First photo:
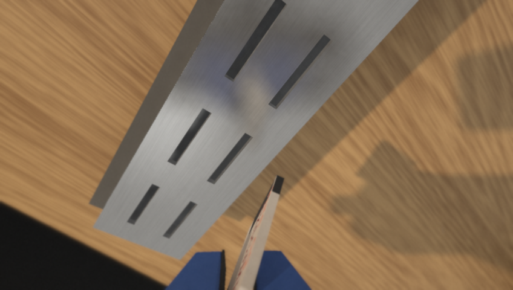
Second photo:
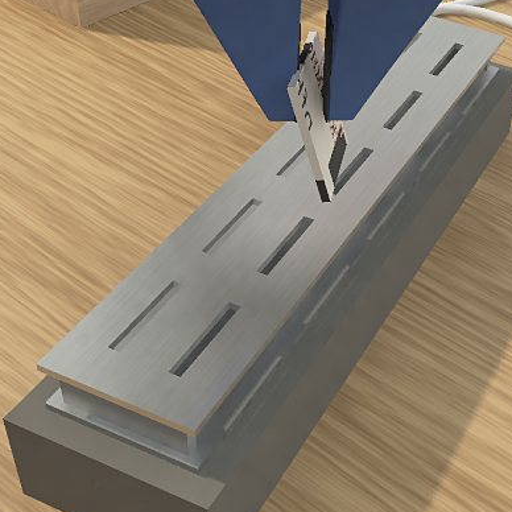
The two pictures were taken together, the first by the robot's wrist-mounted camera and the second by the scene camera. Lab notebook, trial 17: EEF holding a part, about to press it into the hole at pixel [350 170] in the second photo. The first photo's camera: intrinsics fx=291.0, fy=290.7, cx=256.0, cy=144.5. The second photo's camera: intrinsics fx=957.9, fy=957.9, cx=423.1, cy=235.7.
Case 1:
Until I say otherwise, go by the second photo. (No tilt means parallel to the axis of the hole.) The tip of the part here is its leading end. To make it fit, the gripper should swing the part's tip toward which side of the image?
Left
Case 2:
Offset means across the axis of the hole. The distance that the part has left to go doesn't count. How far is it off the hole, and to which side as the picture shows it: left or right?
4.0 mm to the left
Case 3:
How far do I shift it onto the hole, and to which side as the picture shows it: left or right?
4.0 mm to the right
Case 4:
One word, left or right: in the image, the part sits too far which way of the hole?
left
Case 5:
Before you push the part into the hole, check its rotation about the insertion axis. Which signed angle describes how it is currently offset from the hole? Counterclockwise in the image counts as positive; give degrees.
+16°
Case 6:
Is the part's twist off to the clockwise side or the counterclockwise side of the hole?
counterclockwise
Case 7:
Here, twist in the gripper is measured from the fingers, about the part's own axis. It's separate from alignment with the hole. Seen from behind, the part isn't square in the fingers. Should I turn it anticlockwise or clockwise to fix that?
anticlockwise
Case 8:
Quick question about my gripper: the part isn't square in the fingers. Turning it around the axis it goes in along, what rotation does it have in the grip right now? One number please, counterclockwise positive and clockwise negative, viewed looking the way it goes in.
-19°
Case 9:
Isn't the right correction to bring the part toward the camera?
No
